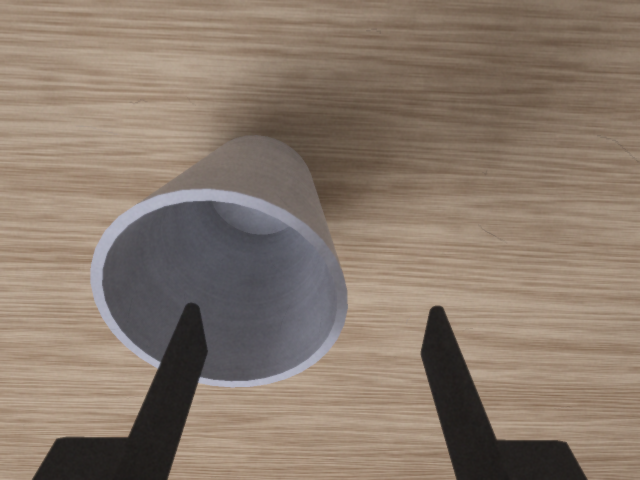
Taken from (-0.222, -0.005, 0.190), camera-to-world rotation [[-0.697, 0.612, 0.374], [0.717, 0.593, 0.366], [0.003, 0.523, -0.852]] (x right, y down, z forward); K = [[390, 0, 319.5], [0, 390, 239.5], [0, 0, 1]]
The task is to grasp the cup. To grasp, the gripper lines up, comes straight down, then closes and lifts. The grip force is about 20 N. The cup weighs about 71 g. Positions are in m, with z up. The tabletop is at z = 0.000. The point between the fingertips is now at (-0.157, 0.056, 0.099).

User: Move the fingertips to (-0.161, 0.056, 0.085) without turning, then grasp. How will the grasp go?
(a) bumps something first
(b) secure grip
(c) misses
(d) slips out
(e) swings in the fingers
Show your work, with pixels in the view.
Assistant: Open fingertips: (223, 292) and (425, 294)
Their height above the table: 0.085 m
Way in: clear.
The fingers overlap it by 0.007 m from their tips.
Width at the pads: 0.005 m
Once gripped, the pads press on it about 5° from head-on.
Weight: about 71 g
Center of mass: (245, 230), 0.039 m horizontally from the middle of where it's gripped
The pads can hold that.
Answer: b
